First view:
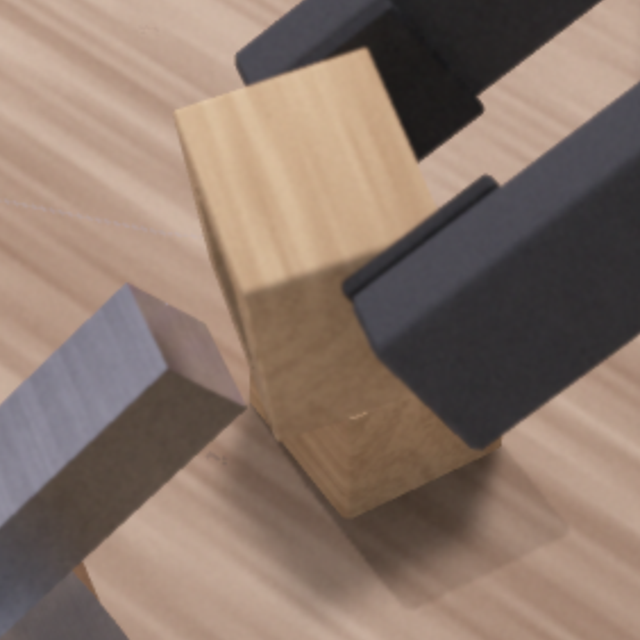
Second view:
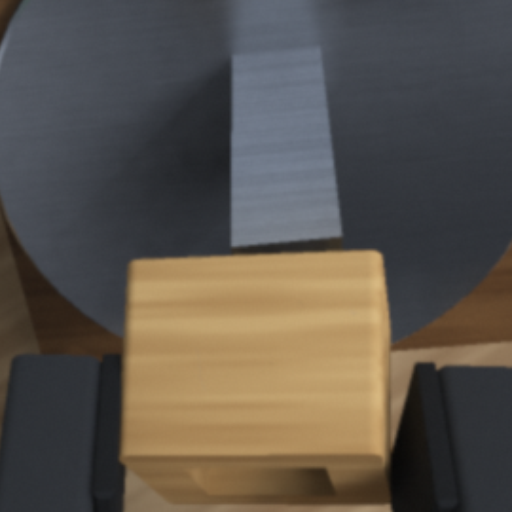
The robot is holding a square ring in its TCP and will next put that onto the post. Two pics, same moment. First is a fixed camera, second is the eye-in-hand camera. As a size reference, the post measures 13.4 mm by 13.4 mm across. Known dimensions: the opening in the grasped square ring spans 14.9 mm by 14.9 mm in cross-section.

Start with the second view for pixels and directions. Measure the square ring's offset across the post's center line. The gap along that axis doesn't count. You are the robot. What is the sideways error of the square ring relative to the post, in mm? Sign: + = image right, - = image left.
-3 mm

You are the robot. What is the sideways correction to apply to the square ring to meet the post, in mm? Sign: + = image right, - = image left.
+3 mm

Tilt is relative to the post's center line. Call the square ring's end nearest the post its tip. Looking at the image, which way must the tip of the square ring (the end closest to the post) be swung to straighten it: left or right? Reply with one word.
left

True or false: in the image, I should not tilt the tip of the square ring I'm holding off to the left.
False

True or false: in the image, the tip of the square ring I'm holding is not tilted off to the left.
True

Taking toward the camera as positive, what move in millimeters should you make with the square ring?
-6 mm

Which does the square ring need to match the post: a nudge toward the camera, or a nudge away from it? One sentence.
It needs a nudge away from the camera.

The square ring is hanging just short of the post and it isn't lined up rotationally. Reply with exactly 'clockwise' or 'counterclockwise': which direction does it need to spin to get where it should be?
clockwise

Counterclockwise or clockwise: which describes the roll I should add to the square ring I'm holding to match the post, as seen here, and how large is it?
Clockwise, 3°.

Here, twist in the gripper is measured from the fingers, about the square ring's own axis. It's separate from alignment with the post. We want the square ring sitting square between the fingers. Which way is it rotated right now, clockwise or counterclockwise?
Right now it's rotated counterclockwise, by 13°.

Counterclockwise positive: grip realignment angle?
-13°

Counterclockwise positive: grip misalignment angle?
+13°

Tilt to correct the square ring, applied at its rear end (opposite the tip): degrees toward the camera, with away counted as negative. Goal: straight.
33°

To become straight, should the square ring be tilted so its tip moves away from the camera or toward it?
It should be tilted so its tip moves away from the camera.
